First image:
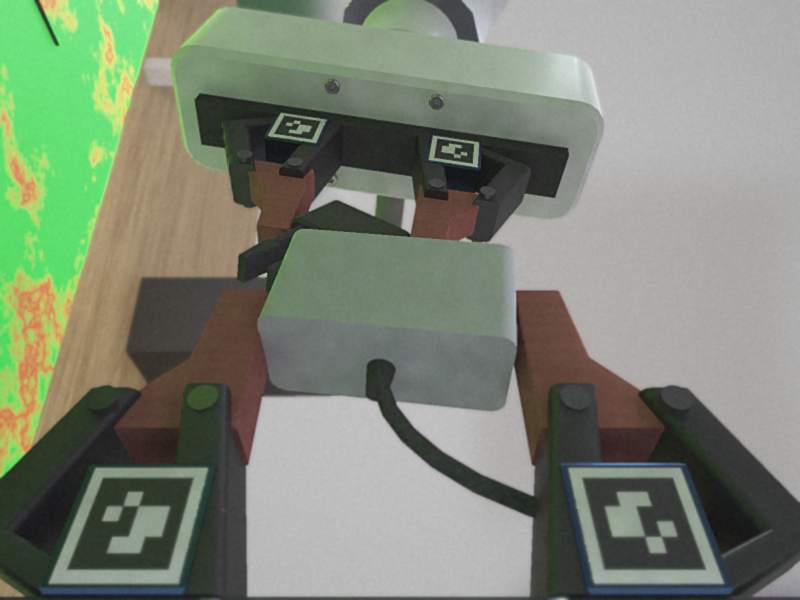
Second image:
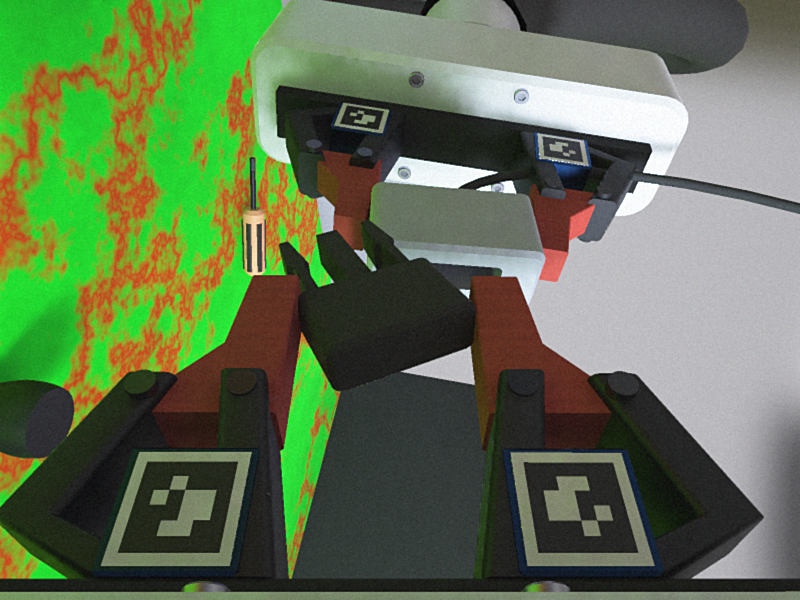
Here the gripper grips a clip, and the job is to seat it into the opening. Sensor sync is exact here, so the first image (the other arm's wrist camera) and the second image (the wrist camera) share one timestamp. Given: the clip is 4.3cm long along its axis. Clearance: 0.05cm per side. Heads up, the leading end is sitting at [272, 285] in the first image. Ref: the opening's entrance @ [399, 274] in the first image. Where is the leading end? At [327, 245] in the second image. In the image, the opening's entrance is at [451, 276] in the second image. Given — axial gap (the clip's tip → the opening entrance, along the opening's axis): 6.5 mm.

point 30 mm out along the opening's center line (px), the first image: [415, 193]
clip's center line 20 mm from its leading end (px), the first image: [323, 256]
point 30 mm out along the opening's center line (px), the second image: [460, 370]
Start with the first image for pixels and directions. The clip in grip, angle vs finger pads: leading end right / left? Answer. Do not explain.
left
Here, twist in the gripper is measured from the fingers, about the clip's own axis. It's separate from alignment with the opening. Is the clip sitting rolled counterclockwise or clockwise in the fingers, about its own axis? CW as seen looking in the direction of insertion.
counterclockwise
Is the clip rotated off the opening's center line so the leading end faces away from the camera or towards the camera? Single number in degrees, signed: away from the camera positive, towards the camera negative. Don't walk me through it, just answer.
-9
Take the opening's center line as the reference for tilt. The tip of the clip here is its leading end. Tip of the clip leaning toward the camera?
Yes
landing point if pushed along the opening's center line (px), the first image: [264, 304]
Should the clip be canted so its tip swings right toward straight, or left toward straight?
Right
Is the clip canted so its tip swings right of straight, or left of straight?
Left
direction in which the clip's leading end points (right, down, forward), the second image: [-0.41, -0.48, 0.78]
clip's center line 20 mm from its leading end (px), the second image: [359, 286]
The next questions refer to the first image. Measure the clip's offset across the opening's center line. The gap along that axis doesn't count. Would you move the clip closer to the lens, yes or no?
Yes
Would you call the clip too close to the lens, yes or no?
No
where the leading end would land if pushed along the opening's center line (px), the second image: [329, 228]
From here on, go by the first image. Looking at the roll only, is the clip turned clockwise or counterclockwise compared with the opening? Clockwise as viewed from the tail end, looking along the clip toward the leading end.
counterclockwise
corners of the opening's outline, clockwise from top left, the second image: [403, 260], [503, 268], [496, 292], [400, 285]
